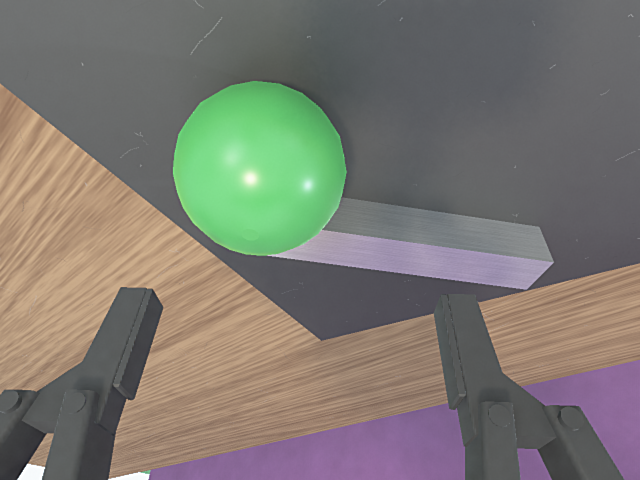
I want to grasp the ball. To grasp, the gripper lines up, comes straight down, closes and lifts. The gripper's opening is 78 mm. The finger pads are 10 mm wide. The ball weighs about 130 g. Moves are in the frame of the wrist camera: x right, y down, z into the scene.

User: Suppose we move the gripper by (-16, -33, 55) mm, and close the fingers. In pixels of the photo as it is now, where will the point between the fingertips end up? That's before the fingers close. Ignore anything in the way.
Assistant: (264, 200)

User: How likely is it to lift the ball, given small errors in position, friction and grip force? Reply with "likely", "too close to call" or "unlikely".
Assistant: too close to call

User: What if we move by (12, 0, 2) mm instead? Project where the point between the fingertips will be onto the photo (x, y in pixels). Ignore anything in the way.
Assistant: (338, 299)
